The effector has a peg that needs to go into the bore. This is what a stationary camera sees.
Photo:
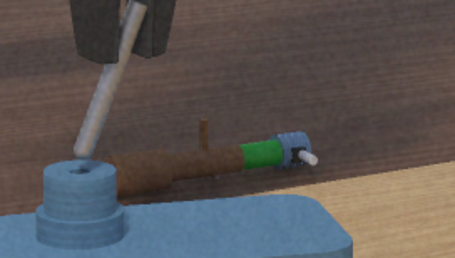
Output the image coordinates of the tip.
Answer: (80, 159)
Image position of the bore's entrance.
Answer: (79, 170)
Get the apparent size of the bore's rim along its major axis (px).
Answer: 21 px
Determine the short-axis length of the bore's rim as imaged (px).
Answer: 6 px
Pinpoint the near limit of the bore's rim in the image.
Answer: (79, 173)
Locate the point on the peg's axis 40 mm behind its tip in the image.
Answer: (135, 10)
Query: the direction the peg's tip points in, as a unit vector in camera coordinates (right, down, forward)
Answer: [-0.35, 0.94, 0.00]
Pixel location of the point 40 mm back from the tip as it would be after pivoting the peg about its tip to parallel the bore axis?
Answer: (78, 4)
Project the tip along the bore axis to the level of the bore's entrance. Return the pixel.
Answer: (80, 172)
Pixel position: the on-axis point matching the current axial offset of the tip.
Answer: (79, 157)
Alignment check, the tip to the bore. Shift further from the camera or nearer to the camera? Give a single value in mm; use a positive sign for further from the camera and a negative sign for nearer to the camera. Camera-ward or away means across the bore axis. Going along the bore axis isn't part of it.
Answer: 1.7
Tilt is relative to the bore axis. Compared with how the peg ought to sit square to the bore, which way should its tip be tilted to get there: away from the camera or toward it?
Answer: Away from the camera
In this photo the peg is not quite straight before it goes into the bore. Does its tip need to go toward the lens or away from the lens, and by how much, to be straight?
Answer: Away from the lens, 7°
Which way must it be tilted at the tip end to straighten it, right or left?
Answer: right
